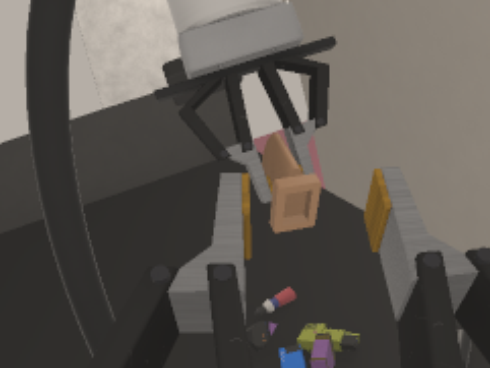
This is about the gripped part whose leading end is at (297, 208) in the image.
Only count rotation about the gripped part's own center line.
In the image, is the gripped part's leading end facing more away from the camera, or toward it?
toward
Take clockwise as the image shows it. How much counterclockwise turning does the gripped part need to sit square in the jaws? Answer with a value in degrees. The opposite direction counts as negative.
13.5
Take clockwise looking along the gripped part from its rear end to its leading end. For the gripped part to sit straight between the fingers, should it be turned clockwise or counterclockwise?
clockwise
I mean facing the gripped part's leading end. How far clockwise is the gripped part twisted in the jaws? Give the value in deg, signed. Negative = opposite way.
13.5
